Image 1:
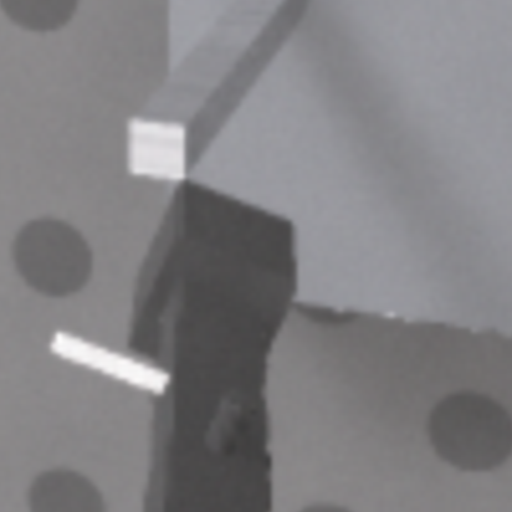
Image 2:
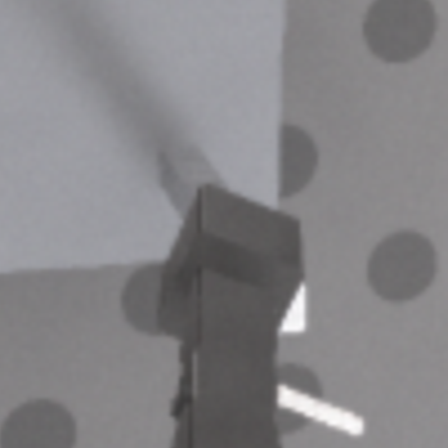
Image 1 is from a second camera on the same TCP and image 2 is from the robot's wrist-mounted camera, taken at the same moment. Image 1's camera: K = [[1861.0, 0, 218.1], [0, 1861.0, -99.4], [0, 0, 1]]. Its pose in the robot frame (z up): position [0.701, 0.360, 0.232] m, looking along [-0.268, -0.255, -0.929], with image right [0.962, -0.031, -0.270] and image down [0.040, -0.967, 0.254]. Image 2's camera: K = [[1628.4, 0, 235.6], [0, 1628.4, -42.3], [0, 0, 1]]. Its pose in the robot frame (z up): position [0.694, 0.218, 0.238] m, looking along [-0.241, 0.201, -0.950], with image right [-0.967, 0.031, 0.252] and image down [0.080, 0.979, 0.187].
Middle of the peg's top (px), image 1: (157, 150)
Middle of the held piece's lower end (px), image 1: (214, 252)
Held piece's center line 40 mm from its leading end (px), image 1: (208, 478)
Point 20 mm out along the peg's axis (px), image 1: (86, 239)
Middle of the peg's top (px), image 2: (280, 310)
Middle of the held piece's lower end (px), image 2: (231, 246)
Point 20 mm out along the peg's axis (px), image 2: (337, 389)
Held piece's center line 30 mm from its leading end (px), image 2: (227, 381)
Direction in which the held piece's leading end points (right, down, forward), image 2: [0.01, -0.23, 0.97]
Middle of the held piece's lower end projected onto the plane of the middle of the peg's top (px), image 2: (226, 239)
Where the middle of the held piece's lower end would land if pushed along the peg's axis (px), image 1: (220, 242)
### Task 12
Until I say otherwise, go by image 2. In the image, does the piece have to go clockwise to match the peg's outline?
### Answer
No.
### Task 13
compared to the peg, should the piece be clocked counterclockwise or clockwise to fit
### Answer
counterclockwise
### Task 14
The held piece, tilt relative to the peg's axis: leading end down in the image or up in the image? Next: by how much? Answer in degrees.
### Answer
Up, 2 degrees
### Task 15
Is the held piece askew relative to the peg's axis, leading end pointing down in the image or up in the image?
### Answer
Up
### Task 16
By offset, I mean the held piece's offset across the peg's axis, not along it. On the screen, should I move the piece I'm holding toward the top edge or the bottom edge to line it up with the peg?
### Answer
bottom
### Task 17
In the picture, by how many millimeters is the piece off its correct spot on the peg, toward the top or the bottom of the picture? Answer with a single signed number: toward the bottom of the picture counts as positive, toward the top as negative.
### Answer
-8.7 mm
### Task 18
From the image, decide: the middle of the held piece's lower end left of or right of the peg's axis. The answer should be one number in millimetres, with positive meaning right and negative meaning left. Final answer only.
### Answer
-6.1
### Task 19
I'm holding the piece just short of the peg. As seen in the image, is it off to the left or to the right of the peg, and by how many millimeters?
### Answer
To the left, 6.1 mm
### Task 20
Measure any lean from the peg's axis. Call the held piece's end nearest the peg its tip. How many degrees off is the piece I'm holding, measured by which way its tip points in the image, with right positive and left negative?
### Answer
15°
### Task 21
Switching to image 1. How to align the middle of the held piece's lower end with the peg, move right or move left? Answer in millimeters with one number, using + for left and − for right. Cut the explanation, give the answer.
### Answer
6.1
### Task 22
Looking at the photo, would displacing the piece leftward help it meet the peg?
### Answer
Yes
